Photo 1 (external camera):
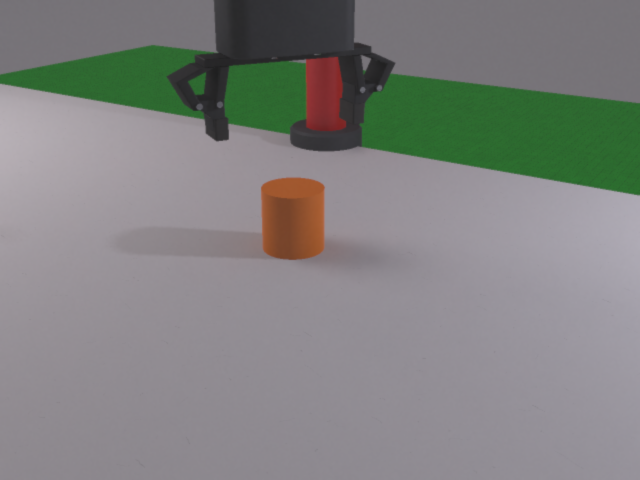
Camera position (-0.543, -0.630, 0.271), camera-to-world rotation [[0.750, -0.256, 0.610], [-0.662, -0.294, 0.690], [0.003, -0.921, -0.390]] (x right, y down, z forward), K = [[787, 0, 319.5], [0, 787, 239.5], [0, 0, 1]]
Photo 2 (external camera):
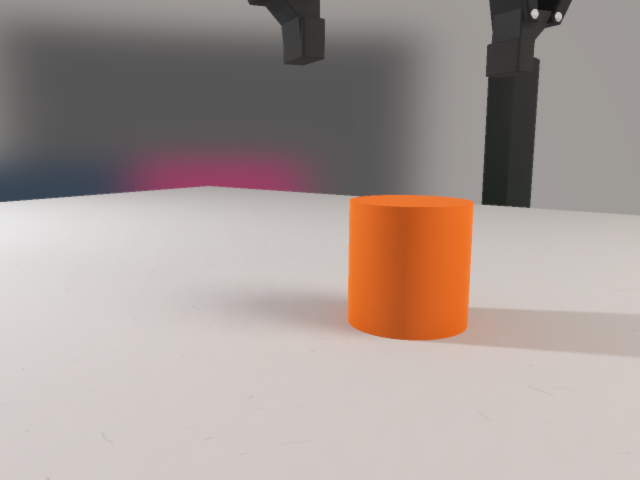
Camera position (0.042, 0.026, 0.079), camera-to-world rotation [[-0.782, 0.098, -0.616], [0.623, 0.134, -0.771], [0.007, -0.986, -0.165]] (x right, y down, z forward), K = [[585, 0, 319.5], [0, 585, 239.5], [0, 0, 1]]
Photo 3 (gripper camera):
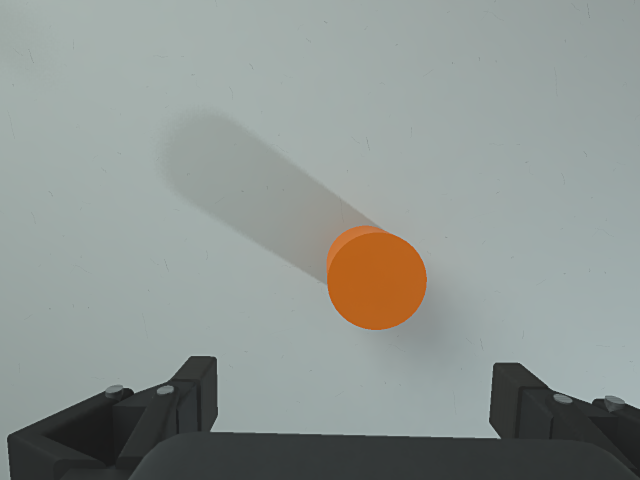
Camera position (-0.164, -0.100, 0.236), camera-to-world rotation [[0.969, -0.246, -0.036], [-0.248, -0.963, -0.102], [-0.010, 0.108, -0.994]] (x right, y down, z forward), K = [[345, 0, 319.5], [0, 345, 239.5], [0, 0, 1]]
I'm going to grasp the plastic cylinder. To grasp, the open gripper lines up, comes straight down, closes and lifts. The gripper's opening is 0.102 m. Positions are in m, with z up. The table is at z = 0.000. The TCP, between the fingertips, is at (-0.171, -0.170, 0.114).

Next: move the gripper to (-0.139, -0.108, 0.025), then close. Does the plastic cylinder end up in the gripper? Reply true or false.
false

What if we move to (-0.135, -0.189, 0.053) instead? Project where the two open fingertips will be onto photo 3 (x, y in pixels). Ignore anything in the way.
(323, 344) and (509, 348)

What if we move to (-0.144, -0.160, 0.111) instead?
(280, 342) and (552, 348)

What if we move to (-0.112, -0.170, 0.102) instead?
(366, 338) and (622, 343)

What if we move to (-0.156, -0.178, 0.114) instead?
(261, 396) and (533, 402)

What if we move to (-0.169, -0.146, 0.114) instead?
(203, 326) and (480, 332)

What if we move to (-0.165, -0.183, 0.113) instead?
(241, 415) and (511, 421)

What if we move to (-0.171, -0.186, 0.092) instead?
(242, 393) and (473, 398)

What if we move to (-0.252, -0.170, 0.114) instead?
(14, 436) and (280, 442)
